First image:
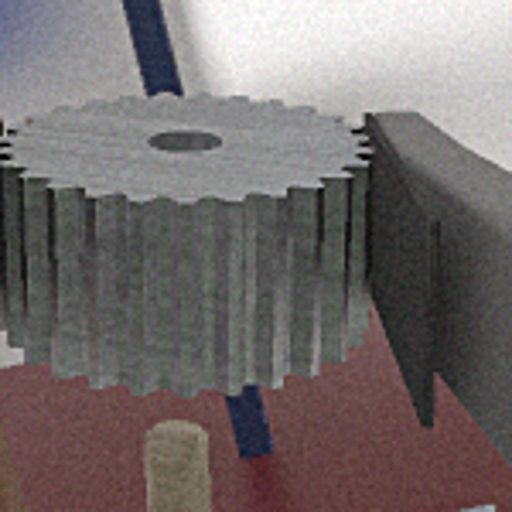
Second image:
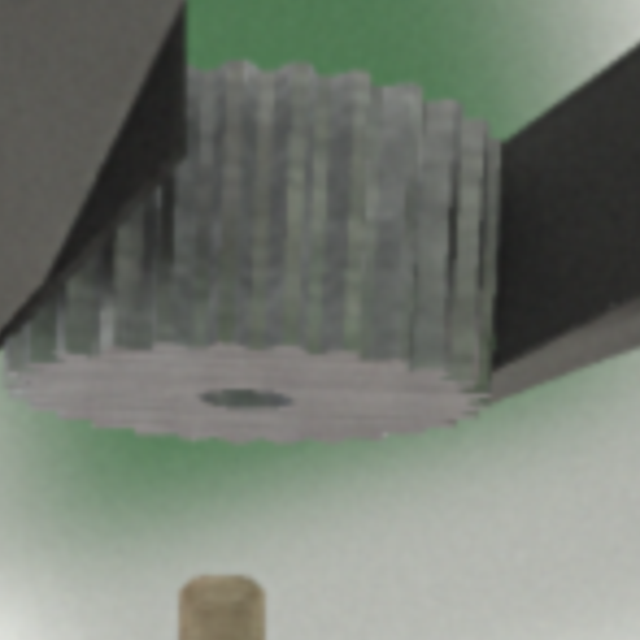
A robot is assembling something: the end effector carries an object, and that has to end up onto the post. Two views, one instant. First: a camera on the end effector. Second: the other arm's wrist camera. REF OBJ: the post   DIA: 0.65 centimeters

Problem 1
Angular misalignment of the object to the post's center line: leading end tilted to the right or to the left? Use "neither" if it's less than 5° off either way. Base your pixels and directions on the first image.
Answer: neither
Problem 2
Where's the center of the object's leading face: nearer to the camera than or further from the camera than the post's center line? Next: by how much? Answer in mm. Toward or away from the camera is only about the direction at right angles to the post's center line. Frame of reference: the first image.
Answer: 2 mm nearer
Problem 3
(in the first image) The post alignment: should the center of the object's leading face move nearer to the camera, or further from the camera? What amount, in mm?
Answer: 2 mm further
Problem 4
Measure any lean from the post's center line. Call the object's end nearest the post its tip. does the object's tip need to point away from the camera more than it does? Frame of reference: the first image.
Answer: no
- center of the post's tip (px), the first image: (176, 429)
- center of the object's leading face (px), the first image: (184, 315)
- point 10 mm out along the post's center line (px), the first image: (175, 337)
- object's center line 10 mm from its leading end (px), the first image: (184, 219)
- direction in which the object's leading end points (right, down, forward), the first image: [0.00, 0.95, 0.31]
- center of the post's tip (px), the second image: (222, 580)
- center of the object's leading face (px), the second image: (246, 399)
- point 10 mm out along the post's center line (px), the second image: (222, 448)
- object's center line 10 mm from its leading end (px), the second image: (251, 262)
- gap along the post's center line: 13 mm
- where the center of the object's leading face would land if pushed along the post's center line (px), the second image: (246, 575)
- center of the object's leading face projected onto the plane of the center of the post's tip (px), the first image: (186, 438)
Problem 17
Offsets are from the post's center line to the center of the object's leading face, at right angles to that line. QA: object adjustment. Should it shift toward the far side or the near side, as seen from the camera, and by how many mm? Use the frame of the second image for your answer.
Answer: Far side, 2 mm
